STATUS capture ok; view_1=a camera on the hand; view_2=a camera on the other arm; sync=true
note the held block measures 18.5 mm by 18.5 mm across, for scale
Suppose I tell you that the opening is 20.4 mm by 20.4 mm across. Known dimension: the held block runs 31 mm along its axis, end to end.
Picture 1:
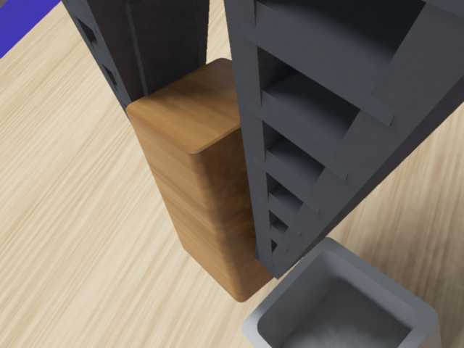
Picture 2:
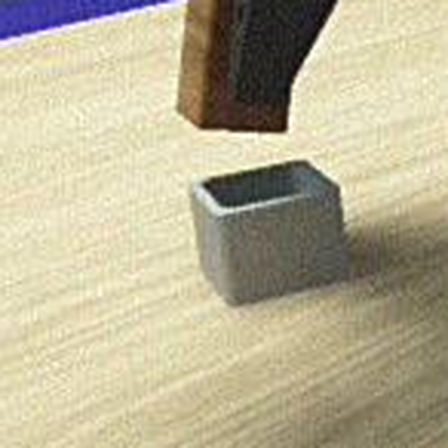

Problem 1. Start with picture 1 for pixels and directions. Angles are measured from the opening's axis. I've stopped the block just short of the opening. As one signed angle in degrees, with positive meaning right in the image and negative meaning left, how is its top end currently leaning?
11°
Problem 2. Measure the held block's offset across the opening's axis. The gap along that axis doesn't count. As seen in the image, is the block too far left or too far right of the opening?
Too far left
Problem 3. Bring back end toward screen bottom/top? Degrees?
Toward screen bottom, 9°
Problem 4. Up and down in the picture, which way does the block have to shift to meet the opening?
Down
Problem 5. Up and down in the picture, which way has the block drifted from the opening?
Up
